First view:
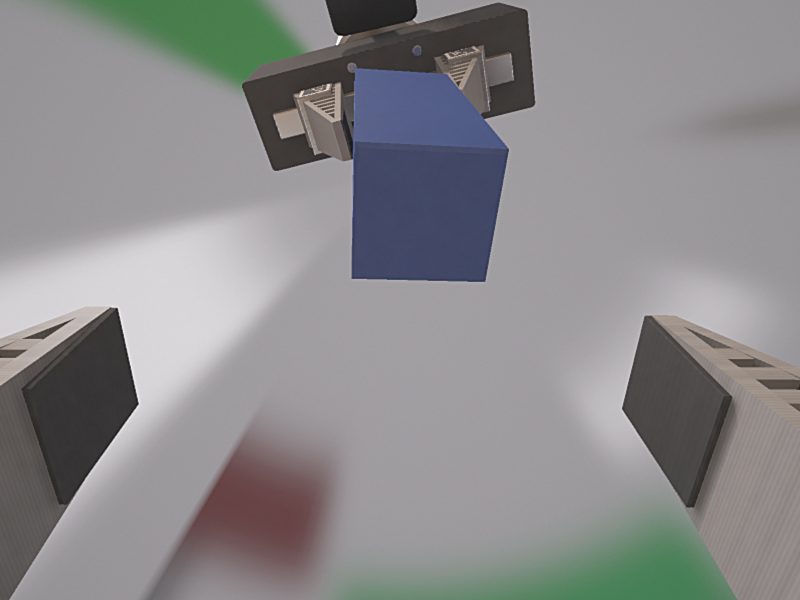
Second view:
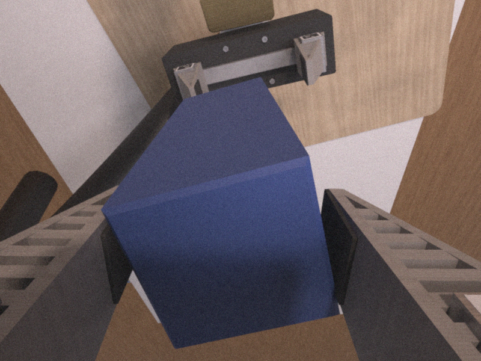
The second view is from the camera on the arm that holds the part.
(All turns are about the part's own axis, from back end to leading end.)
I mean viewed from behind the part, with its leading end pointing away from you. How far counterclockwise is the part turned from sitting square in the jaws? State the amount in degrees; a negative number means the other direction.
17

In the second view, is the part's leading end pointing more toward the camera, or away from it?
away
